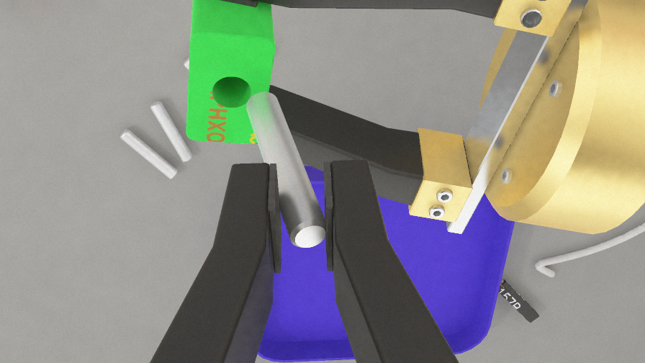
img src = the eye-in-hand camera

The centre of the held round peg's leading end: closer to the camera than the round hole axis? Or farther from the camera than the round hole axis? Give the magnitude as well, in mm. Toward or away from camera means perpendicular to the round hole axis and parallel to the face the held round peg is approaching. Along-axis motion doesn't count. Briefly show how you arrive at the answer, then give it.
Tip at [261, 103], round hole at [231, 92]
Gap along the axis ≈ 3.5 mm
Pushed straight in, it lands at [260, 95]
Its miss has a component of 3.5 px farther from the camera
Scale that way ≈ 2.95 px/mm
Offset = 3.5 / 2.95 = 1.2 mm
Final answer: Farther, 1.2 mm
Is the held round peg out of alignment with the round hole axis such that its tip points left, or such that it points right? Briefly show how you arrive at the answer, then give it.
Tip at [261, 103]
30 mm back along its center line: [288, 177]
If it were straight, that would be at [266, 182]
The difference has a component of 22.1 px right
At about 4.22 px/mm, that's 22.1 / 4.22 = 5.2 mm
Its rear end leans asin(5.2 / 30) = 10° that way, so its tip points left
Final answer: Left
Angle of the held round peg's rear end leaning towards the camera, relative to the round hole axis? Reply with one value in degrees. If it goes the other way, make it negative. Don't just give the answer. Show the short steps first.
Tip at [261, 103]
30 mm back along its center line: [288, 177]
If it were straight, that would be at [266, 182]
The difference has a component of 2.3 px closer to the camera
At about 2.98 px/mm, that's 2.3 / 2.98 = 0.8 mm
Its rear end leans asin(0.8 / 30) = 2° that way, so its tip points farther from the camera
Final answer: 2
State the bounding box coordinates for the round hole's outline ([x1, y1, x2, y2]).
[212, 76, 251, 107]
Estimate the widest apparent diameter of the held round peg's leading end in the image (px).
26 px
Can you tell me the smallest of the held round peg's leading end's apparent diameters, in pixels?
20 px
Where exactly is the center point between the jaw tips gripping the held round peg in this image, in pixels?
[301, 195]
